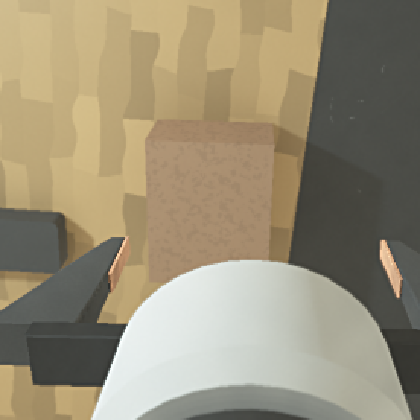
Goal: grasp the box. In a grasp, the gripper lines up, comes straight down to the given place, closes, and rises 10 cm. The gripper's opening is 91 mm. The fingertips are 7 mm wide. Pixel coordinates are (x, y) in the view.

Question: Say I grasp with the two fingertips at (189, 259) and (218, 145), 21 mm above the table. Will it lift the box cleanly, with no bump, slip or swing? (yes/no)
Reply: no
